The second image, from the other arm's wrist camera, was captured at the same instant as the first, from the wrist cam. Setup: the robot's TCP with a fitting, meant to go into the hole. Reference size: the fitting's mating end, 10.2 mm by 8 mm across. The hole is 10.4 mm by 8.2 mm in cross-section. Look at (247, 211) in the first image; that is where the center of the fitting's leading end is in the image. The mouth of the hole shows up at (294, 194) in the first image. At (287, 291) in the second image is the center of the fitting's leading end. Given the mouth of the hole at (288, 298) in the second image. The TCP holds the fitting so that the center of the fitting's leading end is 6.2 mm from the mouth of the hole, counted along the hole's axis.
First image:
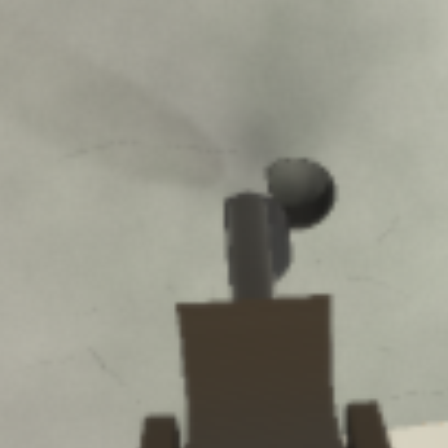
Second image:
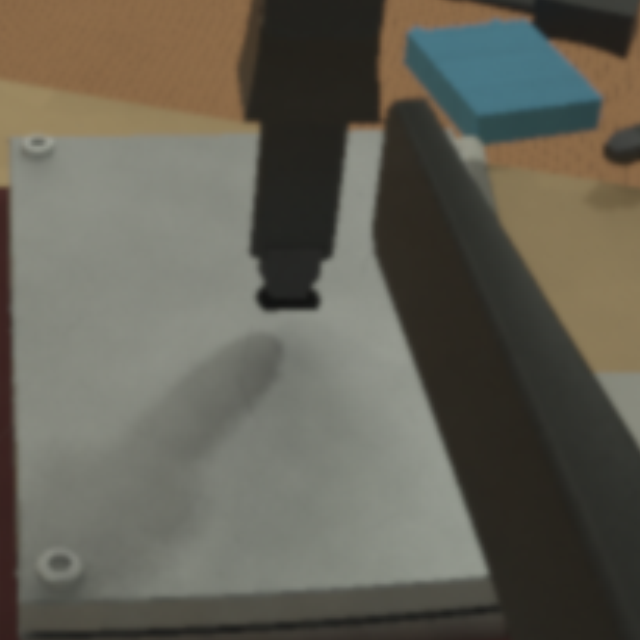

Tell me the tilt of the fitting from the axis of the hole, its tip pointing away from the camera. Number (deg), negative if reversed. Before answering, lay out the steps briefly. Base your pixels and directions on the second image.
Tip at (287, 291)
30 mm back along its center line: (303, 134)
If it were straight, that would be at (303, 134)
The difference has a component of 0.0 px farther from the camera
At about 3.37 px/mm, that's 0.0 / 3.37 = 0.0 mm
Its back end leans asin(0.0 / 30) = 0° that way
Answer: 0
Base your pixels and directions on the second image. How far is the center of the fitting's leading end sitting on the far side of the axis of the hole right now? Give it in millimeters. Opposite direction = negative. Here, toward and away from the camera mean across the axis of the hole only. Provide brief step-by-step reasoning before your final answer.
The second image: tip at (287, 291), hole at (288, 298)
The first image: tip at (247, 211), hole at (294, 194)
Let g be the gap along the axis, d the offset away from the second image's camera, and s the offset to the right in the second image
s ≈ -0.3 mm
In the second image it looks 1.1 mm out along the axis: 0.8 g + 0.6 d = 1.1
In the first image it looks -6.2 mm across the axis (right is positive): 0.97 d - 0.23 s = -6.2
Solving: g = 6.2 mm, d = -6.5 mm
Answer: -6.5
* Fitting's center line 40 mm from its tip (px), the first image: (260, 397)
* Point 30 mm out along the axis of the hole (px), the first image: (310, 318)
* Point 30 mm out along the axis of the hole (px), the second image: (304, 147)
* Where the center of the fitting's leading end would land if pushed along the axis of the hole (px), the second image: (283, 321)
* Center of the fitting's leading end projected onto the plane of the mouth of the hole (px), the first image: (246, 189)
